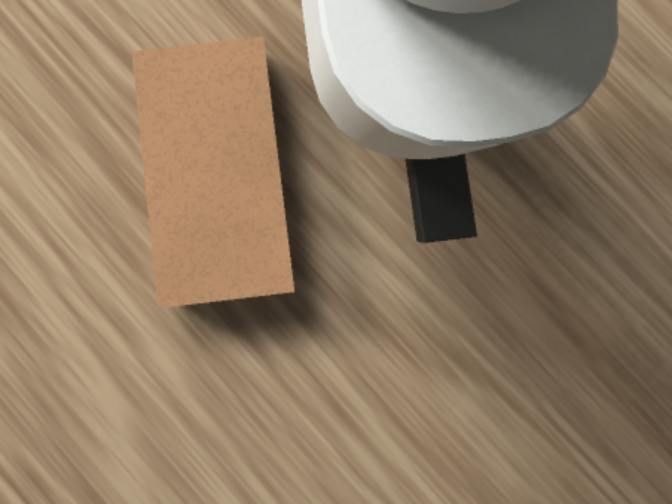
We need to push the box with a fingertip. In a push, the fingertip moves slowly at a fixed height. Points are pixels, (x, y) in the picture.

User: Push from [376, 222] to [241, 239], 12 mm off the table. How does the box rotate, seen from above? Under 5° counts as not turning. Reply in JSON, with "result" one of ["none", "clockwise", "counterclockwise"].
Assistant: {"result": "clockwise"}
